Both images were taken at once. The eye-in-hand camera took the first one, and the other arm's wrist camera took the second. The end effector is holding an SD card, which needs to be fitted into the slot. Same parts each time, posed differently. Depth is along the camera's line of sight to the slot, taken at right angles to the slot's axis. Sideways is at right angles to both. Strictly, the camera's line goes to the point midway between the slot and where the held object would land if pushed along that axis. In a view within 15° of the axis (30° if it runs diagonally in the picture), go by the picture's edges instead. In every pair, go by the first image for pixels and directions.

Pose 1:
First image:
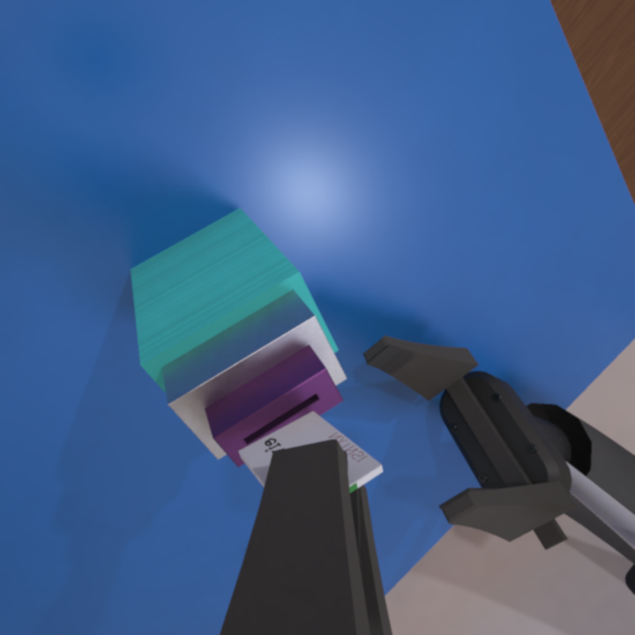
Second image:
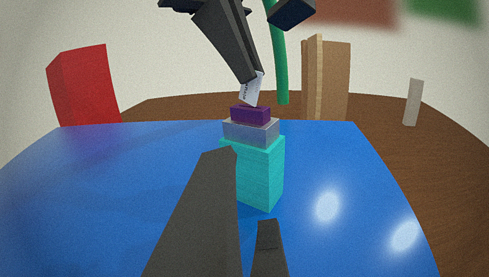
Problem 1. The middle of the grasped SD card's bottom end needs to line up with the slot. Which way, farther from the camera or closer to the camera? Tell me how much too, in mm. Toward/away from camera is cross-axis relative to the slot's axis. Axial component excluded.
0 mm
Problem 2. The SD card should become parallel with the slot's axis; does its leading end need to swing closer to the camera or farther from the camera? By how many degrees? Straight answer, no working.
closer, 9 degrees
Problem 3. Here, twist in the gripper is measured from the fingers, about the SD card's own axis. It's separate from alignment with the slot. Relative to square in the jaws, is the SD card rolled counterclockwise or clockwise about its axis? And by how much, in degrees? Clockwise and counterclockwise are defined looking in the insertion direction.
clockwise, 17 degrees
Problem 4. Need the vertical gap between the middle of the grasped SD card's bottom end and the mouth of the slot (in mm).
4 mm

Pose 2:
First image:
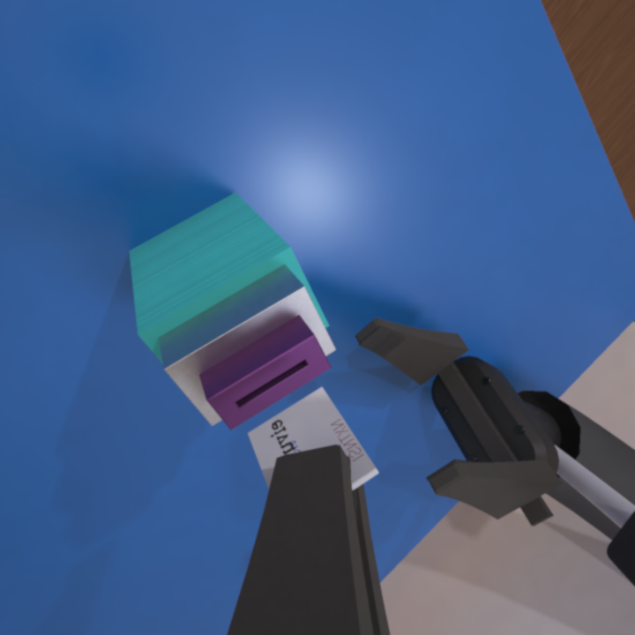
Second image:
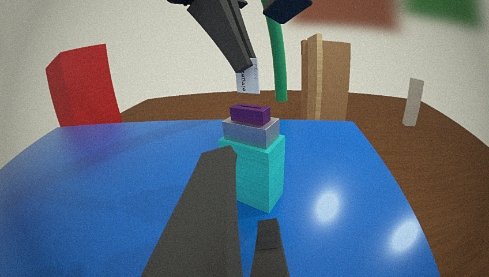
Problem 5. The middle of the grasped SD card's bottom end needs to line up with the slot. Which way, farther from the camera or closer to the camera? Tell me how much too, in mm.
0 mm
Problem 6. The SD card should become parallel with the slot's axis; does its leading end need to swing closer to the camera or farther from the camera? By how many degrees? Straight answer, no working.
0 degrees
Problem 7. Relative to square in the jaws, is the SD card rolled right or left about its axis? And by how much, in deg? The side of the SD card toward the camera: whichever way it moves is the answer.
0 degrees
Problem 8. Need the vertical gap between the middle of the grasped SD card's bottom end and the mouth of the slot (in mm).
14 mm

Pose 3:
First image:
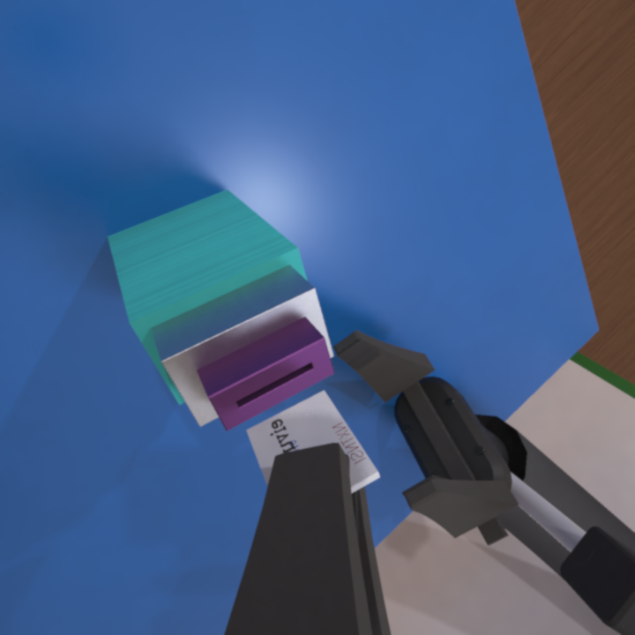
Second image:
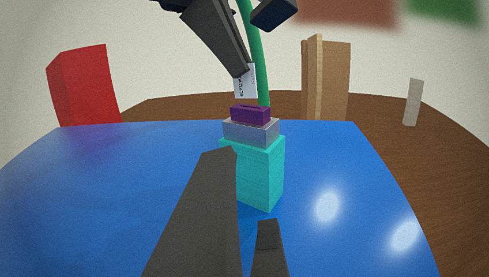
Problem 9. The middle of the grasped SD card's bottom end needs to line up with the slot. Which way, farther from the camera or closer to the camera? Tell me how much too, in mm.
closer, 2 mm
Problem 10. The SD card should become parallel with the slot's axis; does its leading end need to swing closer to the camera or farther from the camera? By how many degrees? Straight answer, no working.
closer, 3 degrees
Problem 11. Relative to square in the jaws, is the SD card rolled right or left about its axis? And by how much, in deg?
right, 7 degrees
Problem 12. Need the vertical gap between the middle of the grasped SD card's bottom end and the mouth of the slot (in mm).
9 mm

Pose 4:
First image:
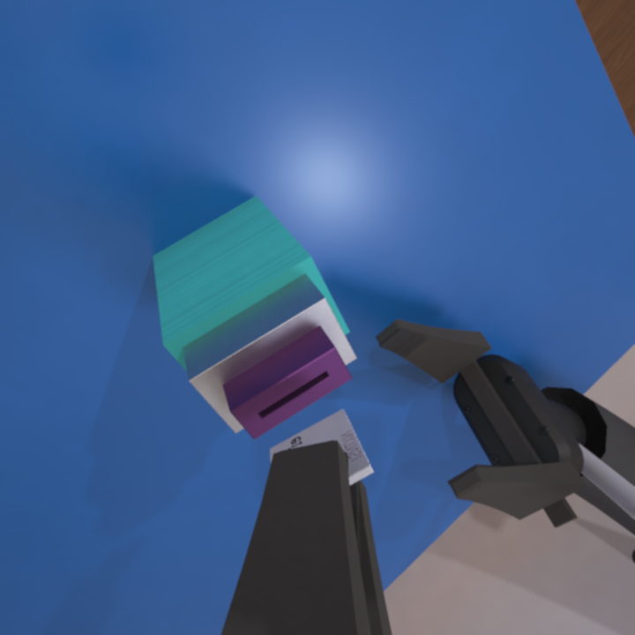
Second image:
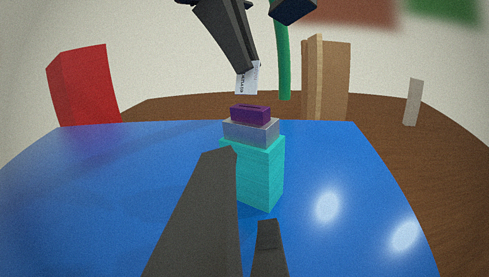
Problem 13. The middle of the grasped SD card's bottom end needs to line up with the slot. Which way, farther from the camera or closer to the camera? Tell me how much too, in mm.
closer, 3 mm
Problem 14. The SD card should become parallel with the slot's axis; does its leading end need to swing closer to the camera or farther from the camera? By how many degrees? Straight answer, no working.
closer, 21 degrees
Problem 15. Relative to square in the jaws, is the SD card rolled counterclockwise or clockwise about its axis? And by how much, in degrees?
counterclockwise, 1 degree
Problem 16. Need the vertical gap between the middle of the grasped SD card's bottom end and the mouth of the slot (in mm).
13 mm
